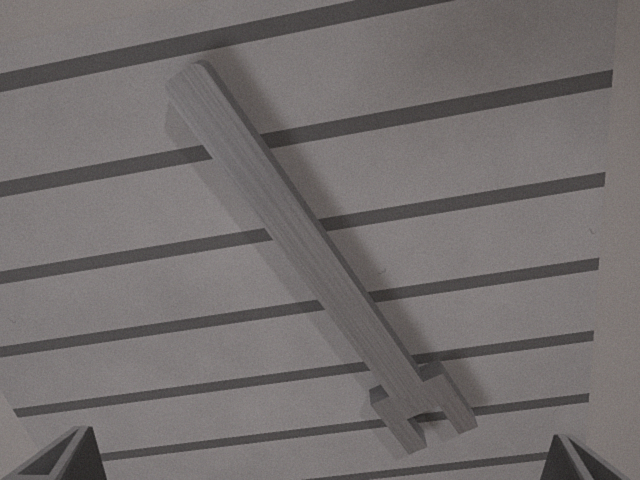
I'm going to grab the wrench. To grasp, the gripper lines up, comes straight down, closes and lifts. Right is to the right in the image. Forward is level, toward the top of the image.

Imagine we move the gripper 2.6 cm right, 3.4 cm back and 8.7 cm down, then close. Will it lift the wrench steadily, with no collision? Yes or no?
Yes

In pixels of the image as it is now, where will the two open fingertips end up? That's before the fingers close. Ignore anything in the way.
(271, 333) and (509, 337)
